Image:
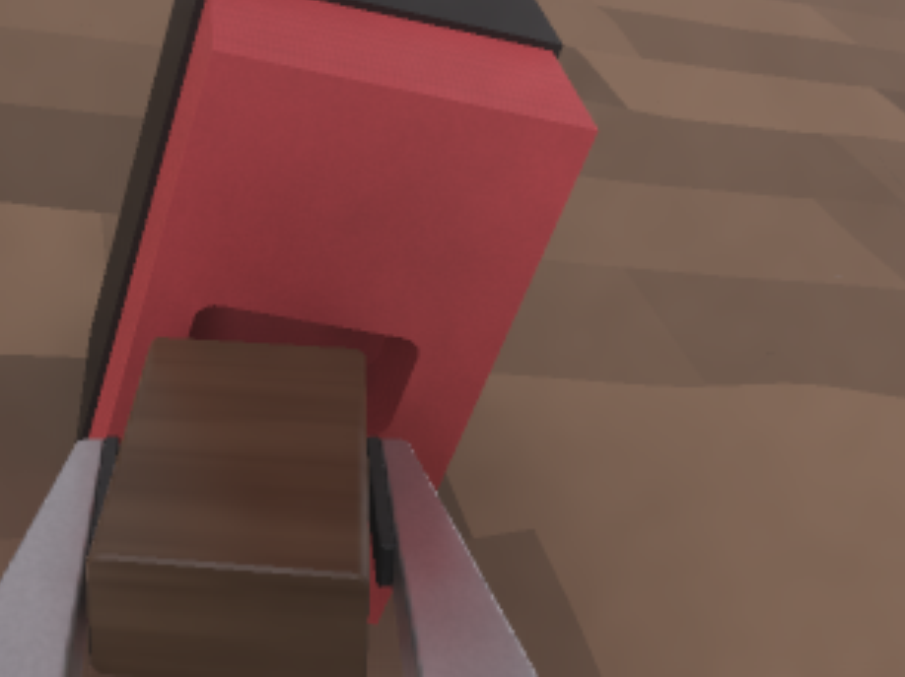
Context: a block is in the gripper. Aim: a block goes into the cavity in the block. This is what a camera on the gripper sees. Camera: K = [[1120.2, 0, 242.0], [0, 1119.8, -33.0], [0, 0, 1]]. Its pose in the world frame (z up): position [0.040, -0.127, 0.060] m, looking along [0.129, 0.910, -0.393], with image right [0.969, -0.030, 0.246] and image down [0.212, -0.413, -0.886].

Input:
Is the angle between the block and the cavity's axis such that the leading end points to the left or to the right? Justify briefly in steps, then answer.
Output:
Leading end at [256, 390]
30 mm back along its center line: [235, 551]
If it were straight, that would be at [267, 582]
The difference has a component of 28.5 px to the left
At about 8.51 px/mm, that's 28.5 / 8.51 = 3.3 mm
Its rear end leans asin(3.3 / 30) = 6° that way, so its leading end points to the right
So: Right
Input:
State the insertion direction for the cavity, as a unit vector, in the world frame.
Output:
[0.00, 1.00, 0.00]
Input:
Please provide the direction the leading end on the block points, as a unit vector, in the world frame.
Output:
[0.16, 0.98, -0.12]
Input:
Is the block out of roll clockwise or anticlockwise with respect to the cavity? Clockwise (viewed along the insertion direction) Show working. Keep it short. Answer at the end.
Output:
Across its leading end, its midline runs from [151, 384] to [363, 397]
Matched to the cavity, that would run from [153, 361] to [359, 420]
So it's rolled about 14° anticlockwise
So: Anticlockwise
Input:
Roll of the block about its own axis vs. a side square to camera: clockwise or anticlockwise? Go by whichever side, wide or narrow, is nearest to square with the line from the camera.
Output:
Anticlockwise
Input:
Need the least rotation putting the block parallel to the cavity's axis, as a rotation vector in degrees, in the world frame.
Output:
[7, 0, 9]
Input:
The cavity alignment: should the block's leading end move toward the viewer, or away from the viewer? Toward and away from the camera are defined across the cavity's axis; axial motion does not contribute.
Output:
Away
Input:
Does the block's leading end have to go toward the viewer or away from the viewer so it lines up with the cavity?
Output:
Away
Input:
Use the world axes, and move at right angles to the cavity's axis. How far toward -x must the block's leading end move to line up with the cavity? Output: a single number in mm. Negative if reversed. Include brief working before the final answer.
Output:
Move to the right ≈ 5.8 mm, along [0.95, 0.00, 0.31]
Move away from the viewer ≈ 1.4 mm, along [0.31, 0.00, -0.95]
x: 5.8 × 0.95 + 1.4 × 0.31 = 5.9 mm
So: -5.9
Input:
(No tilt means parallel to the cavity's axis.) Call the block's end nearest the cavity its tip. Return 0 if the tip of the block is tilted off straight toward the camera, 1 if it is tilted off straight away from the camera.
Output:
1
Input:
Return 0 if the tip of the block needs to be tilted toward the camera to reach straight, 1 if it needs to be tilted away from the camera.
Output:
0
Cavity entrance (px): [295, 372]
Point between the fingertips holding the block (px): [242, 454]
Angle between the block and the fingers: 10 degrees
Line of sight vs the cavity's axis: 44 degrees
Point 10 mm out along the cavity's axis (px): [300, 425]
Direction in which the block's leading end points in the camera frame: [0.09, -0.26, 0.96]
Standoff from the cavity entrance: 4.4 mm
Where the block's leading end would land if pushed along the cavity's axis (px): [255, 367]
